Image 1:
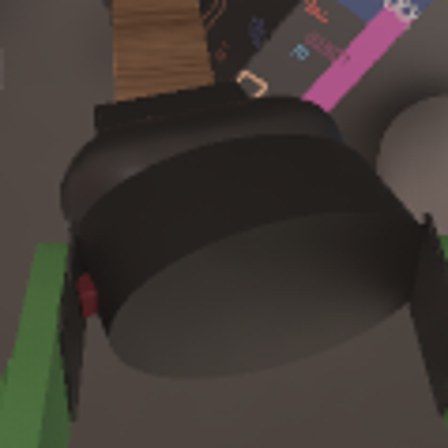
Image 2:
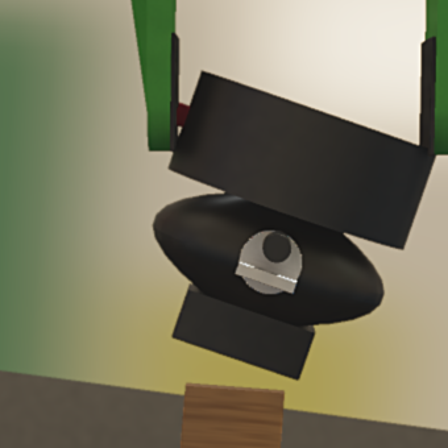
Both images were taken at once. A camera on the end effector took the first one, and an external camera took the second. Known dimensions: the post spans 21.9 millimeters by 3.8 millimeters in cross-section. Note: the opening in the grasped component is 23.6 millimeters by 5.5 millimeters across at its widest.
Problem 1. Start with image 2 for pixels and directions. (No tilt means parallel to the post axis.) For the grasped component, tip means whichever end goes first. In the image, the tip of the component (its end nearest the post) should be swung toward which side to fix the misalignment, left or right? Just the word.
right

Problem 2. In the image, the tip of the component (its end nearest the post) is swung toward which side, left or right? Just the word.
left

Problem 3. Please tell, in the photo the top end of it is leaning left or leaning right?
right

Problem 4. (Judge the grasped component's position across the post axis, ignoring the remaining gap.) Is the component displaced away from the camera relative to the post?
Yes
